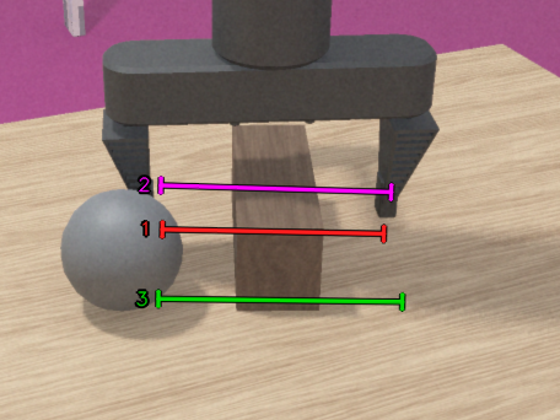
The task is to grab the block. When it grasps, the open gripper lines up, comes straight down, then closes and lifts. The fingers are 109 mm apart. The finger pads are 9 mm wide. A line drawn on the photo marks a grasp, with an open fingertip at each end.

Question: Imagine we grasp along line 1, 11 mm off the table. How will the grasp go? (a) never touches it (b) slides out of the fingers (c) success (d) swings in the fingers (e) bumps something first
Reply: c
